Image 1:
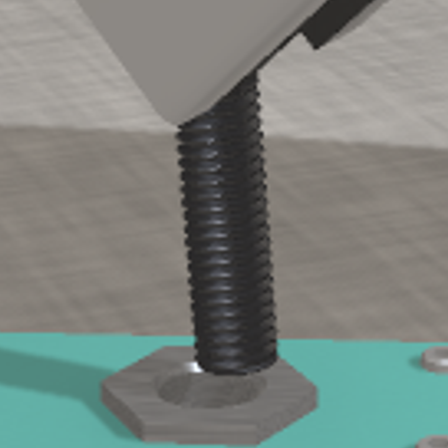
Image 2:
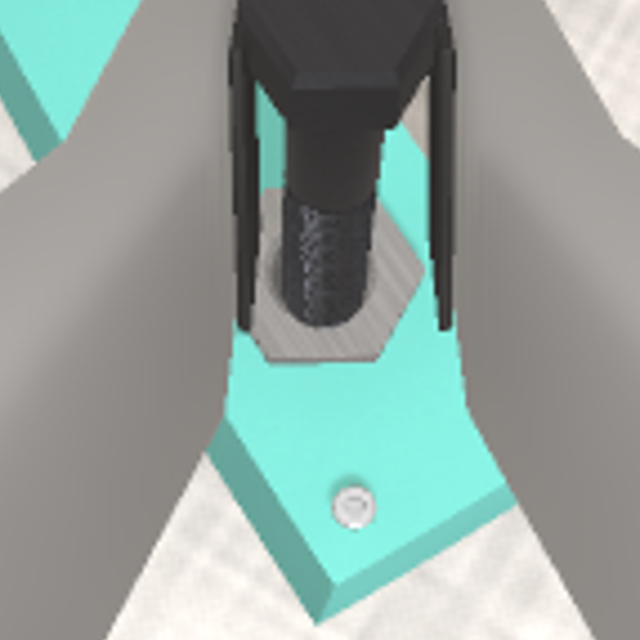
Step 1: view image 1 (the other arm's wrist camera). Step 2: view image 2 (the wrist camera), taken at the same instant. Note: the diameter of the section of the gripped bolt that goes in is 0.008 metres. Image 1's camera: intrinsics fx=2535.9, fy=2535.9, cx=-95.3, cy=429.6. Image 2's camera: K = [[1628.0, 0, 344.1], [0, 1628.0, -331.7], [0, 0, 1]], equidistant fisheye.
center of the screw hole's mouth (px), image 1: (208, 384)
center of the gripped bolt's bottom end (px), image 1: (237, 360)
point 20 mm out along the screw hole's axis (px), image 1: (206, 185)
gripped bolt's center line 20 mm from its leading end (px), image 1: (221, 157)
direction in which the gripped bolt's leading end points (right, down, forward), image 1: [0.13, 0.91, 0.40]
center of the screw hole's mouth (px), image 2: (320, 270)
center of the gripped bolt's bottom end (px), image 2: (323, 292)
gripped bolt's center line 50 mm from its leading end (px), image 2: (341, 24)
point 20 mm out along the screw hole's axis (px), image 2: (332, 197)
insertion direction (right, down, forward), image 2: [-0.06, 0.64, 0.76]
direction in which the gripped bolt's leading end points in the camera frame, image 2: [-0.04, 0.69, 0.72]
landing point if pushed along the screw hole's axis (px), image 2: (321, 303)
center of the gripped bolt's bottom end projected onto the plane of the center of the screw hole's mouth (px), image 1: (237, 392)
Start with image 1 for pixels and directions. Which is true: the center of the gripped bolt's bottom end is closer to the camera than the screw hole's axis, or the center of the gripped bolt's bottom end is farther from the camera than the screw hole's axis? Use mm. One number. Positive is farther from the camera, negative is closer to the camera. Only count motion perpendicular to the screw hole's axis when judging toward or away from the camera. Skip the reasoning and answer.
-2.0
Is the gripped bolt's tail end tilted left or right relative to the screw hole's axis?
left
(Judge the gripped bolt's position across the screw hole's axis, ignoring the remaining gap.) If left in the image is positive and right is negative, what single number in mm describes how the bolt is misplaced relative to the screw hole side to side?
-2.7 mm
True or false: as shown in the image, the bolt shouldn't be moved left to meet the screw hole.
False
